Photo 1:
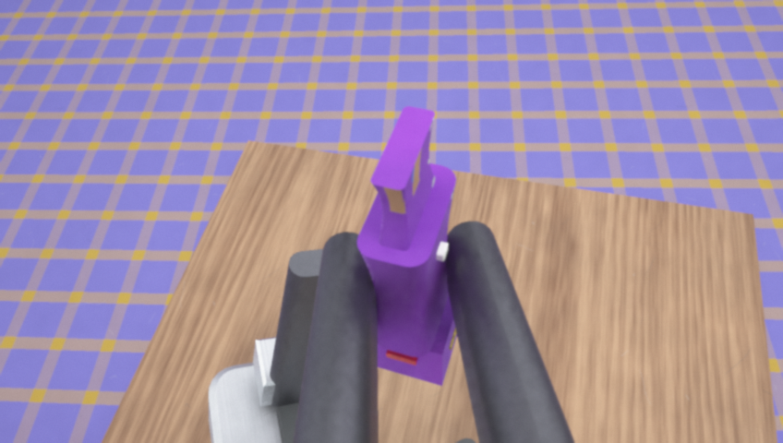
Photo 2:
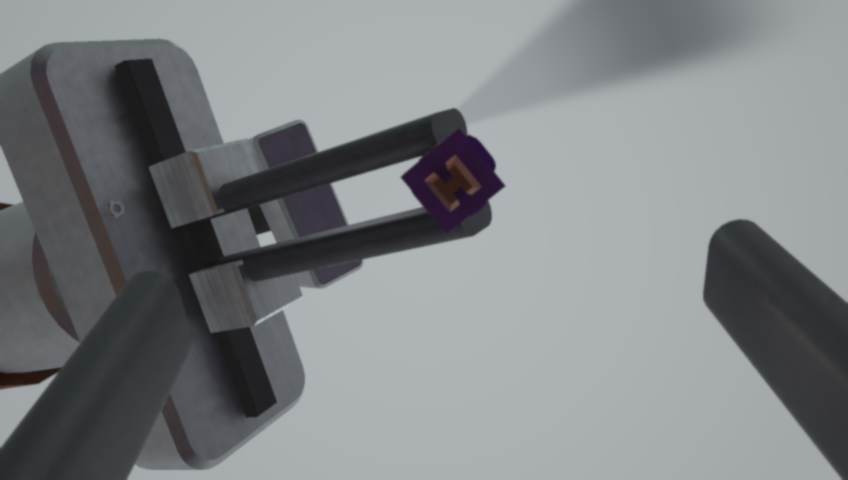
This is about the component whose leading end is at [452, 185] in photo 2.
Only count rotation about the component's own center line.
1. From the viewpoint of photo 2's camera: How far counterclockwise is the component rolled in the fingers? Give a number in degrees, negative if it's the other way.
22
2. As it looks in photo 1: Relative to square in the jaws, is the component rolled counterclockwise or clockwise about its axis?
clockwise
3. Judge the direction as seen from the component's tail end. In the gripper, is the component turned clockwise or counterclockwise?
clockwise
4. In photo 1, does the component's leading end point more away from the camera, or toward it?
away
